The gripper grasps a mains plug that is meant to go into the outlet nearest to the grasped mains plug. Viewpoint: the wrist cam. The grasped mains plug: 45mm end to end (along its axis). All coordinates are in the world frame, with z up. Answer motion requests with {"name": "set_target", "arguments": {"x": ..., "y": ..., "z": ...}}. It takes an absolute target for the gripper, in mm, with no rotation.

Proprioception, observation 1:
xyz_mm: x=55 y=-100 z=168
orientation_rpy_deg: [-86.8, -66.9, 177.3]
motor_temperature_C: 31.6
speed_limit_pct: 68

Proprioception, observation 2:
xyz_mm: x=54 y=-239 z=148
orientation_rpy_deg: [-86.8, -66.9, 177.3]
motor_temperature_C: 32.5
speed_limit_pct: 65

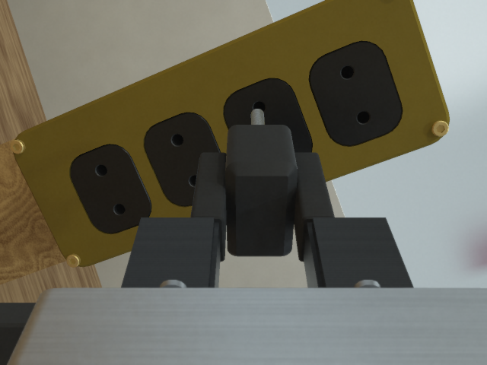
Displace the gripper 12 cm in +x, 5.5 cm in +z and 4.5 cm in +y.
{"name": "set_target", "arguments": {"x": 174, "y": -194, "z": 203}}
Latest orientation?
[-86.8, -66.9, 177.3]
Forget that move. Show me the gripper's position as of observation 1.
x=55 y=-100 z=168
